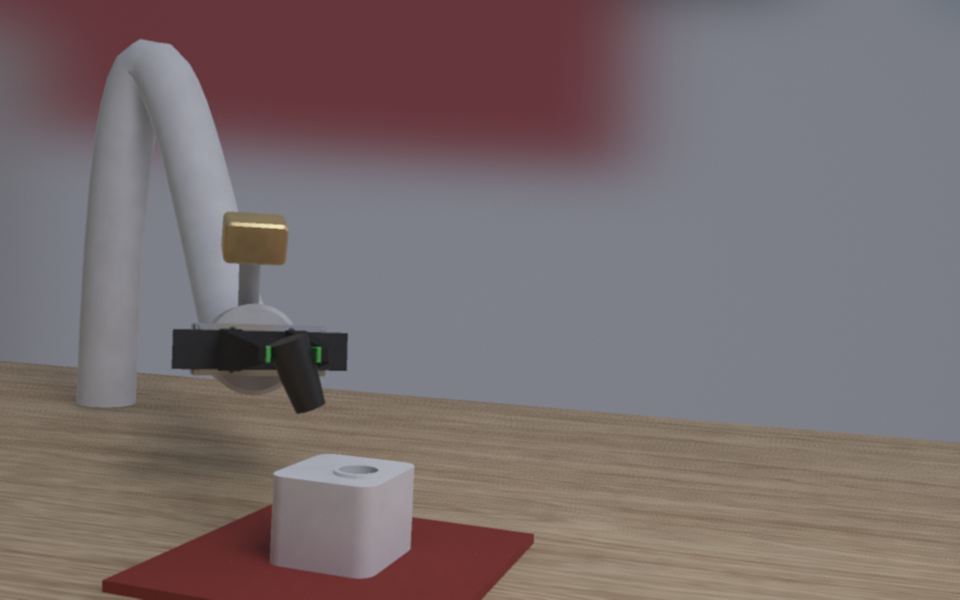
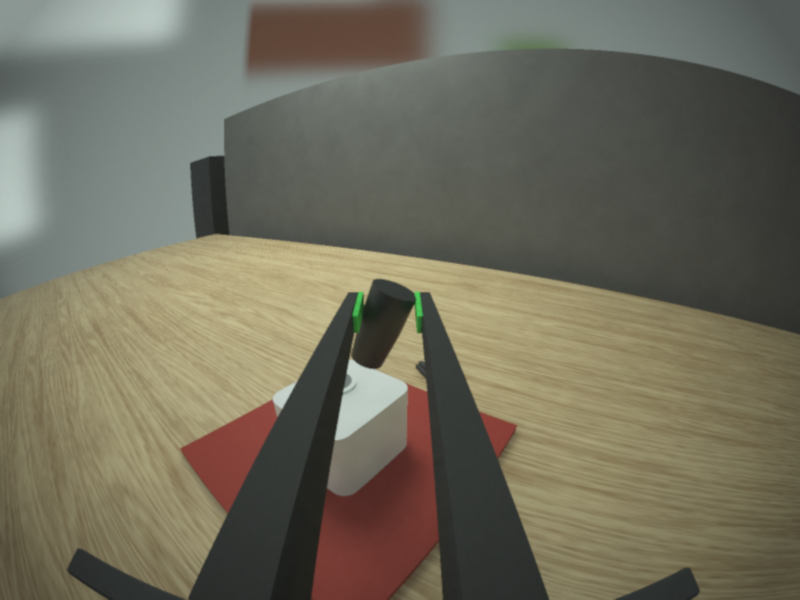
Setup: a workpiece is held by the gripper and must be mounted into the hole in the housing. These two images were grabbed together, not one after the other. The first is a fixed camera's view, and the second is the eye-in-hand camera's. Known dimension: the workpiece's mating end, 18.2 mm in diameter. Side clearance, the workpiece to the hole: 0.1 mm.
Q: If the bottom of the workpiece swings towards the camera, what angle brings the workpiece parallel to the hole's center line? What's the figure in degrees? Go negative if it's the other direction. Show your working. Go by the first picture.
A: If it were straight, the workpiece would be seen about 81° from end-on
It's seen about 78° from end-on
Its tail end leans 81 - 78 = 3° closer to the camera, so its bottom points farther from the camera
Answer: 3
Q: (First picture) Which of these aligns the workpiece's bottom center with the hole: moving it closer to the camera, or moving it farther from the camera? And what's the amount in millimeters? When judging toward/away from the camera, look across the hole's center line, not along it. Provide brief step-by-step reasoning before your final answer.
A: The first picture: bottom at (310, 407), hole at (358, 469)
The second picture: bottom at (366, 358), hole at (334, 380)
Let g be the gap along the axis, d the offset away from the first picture's camera, and s the offset to the right in the first picture
s ≈ -23.6 mm
In the first picture it looks 28.5 mm out along the axis: 0.98 g + 0.22 d + 0.01 s = 28.5
In the second picture it looks 8.1 mm out along the axis: 0.83 g - 0.5 d + 0.23 s = 8.1
Solving: g = 25.8 mm, d = 15.7 mm
Answer: closer, 15.7 mm
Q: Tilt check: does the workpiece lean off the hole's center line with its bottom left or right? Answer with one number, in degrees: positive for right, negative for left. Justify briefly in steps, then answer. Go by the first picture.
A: Bottom at (310, 407)
30 mm back along its center line: (290, 348)
If it were straight, that would be at (313, 344)
The difference has a component of 23.0 px left
At about 2.15 px/mm, that's 23.0 / 2.15 = 10.7 mm
Its tail end leans asin(10.7 / 30) = 21° that way, so its bottom points right
Answer: 21
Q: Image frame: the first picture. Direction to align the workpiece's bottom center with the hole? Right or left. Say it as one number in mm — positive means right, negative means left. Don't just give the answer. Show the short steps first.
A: Bottom at (310, 407), hole at (358, 469)
Gap along the axis ≈ 25.7 mm
Pushed straight in, it lands at (308, 461)
Its miss has a component of 50.7 px left
Scale that way ≈ 2.15 px/mm
Offset = 50.7 / 2.15 = 23.6 mm
Answer: 23.6
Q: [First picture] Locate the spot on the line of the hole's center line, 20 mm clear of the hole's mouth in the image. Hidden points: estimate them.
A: (360, 426)
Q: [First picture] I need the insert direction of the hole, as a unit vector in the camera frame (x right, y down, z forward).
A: [-0.05, 1.00, 0.04]
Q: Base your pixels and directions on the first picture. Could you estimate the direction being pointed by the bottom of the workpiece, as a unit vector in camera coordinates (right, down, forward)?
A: [0.30, 0.94, 0.15]
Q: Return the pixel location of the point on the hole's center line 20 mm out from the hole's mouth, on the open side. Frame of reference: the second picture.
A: (331, 347)
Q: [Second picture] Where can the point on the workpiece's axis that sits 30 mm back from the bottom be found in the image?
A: (391, 299)
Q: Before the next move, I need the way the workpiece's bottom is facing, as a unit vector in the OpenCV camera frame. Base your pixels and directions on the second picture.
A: [-0.36, 0.87, 0.33]
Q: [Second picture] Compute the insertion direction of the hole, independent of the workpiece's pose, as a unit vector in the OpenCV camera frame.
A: [0.00, 0.94, 0.35]
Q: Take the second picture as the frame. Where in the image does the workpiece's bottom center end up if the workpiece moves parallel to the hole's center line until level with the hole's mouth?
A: (369, 405)
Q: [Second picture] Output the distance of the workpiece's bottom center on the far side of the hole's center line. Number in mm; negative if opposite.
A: -23.4
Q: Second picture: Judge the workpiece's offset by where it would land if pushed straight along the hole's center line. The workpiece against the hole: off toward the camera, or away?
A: toward the camera
